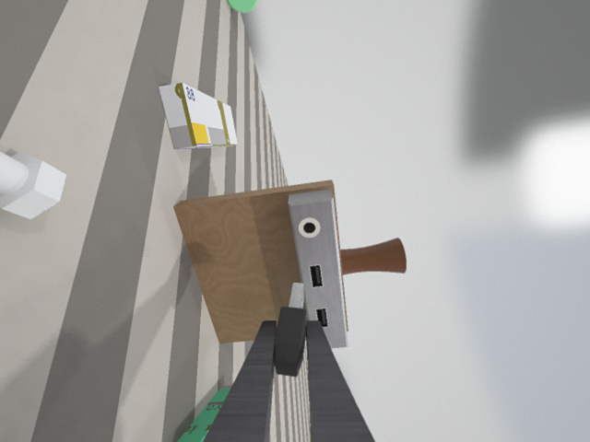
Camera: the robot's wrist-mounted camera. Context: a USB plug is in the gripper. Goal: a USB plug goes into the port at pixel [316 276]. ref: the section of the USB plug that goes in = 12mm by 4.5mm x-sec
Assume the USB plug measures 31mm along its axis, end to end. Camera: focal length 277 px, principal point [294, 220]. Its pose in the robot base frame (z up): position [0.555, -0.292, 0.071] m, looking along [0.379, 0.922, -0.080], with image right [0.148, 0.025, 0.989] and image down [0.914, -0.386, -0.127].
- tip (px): [298, 291]
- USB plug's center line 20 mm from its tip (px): [291, 336]
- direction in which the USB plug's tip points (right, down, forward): [0.14, -0.64, 0.75]
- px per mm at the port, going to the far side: 1.7
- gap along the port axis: 1.93 cm
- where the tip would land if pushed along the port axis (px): [299, 266]
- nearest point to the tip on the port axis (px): [318, 302]
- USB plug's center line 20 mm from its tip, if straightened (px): [297, 326]
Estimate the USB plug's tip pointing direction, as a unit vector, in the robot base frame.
[-0.28, 0.95, 0.16]
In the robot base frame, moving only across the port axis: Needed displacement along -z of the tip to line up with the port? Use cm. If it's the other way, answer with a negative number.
-0.76
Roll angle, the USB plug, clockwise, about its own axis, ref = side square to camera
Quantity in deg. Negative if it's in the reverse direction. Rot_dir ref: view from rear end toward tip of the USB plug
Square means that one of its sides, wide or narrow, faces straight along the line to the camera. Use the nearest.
-6
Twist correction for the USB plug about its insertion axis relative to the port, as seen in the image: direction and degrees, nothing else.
counterclockwise 8°
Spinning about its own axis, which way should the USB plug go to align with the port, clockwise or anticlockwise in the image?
It should go anticlockwise.
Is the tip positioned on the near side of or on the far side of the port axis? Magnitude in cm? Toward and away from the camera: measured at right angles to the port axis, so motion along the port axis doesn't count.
0.58 cm to the near side
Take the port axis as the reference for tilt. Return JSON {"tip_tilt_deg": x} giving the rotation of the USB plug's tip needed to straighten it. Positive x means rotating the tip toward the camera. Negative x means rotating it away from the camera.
{"tip_tilt_deg": -17}
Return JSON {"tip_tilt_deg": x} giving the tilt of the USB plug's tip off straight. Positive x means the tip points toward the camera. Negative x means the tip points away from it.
{"tip_tilt_deg": 17}
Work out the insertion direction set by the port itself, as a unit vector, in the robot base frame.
[0.00, 1.00, 0.00]
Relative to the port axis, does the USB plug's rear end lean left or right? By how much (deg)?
8 degrees left
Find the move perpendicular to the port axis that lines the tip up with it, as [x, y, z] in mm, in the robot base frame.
[6.7, 0.0, 7.6]
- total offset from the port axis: 1.01 cm
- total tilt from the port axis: 19 degrees
